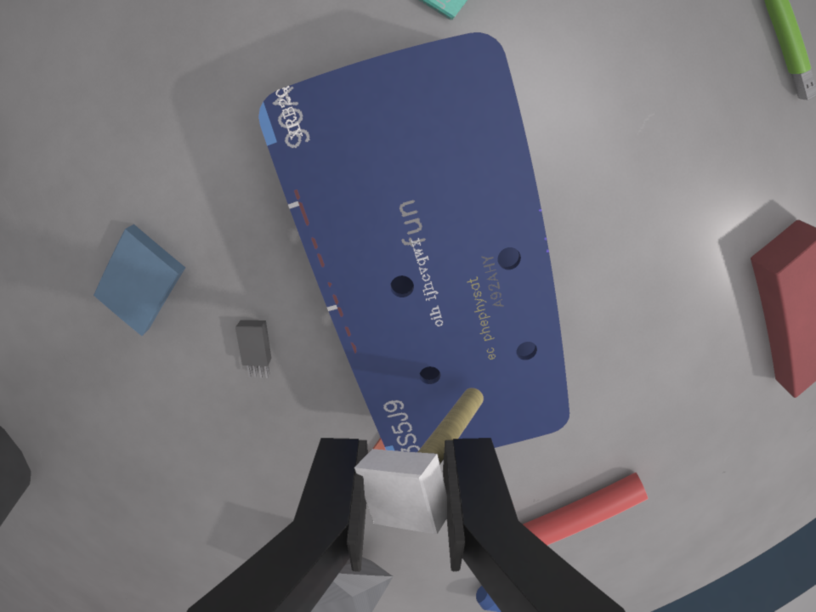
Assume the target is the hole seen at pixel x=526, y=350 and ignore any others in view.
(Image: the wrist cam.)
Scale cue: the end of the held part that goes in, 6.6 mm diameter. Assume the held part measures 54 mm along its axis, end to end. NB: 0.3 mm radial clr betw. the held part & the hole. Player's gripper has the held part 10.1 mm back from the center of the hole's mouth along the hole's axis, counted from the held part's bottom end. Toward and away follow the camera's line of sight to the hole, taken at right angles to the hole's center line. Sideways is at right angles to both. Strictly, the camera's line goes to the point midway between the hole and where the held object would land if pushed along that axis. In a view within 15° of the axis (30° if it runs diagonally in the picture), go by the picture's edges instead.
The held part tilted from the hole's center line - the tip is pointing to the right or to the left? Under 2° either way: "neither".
Right
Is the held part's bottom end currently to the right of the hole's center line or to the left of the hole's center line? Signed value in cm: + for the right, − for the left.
-2.1
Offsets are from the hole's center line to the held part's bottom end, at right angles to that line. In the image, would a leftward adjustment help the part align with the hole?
No
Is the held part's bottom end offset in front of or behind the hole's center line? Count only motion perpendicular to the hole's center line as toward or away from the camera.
Behind
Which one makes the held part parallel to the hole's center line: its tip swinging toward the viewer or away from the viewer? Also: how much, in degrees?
Toward, 16°
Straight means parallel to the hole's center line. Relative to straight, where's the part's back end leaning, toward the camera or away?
It's leaning toward the camera.
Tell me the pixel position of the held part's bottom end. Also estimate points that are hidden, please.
(474, 395)
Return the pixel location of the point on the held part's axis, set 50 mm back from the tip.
(402, 492)
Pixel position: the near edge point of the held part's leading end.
(472, 389)
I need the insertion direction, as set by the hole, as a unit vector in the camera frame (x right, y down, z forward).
[0.00, -0.43, 0.90]
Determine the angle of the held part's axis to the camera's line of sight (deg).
34°
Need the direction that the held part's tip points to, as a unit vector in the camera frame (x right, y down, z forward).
[0.45, -0.30, 0.84]
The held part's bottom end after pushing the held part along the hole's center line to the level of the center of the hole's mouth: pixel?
(470, 378)
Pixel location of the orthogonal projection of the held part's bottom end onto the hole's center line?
(534, 367)
